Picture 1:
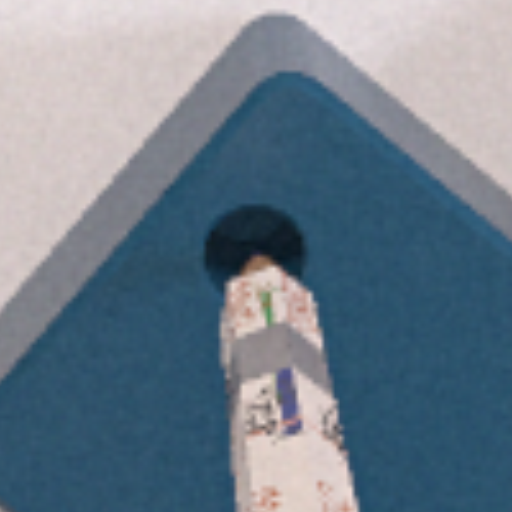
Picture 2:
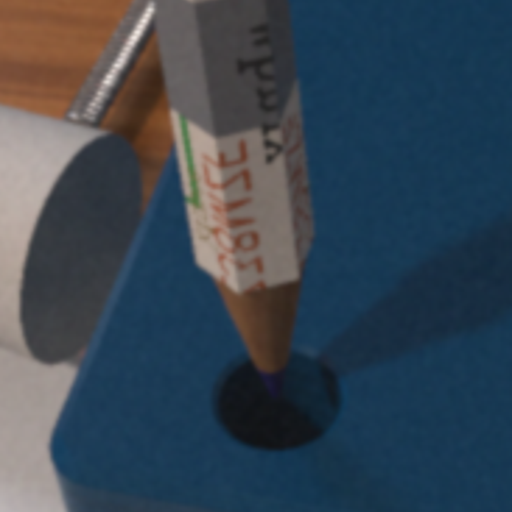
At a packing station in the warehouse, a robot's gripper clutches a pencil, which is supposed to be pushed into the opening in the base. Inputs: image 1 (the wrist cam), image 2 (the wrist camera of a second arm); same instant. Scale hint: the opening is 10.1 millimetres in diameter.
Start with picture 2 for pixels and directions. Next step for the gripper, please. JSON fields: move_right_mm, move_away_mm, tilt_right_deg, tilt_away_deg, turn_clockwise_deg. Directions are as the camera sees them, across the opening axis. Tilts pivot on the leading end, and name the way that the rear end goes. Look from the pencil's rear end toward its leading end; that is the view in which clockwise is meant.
{"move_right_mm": 0.2, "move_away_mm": -0.3, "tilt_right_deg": 0, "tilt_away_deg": 0, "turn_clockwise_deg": 0}
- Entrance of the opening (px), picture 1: x=254, y=257
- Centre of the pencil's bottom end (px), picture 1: x=258, y=257
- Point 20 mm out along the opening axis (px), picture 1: x=262, y=320
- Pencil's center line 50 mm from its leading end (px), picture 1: x=284, y=435
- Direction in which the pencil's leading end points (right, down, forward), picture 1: [-0.06, -0.29, 0.96]
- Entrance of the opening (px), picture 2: x=279, y=396
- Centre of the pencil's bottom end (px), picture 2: x=276, y=392
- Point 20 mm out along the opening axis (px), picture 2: x=256, y=231
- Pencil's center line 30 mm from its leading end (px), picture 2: x=239, y=130
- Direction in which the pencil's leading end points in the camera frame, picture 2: [0.05, 0.63, 0.78]
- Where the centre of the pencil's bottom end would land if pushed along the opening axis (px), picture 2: x=276, y=394
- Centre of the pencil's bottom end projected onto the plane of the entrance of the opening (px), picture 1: x=258, y=256
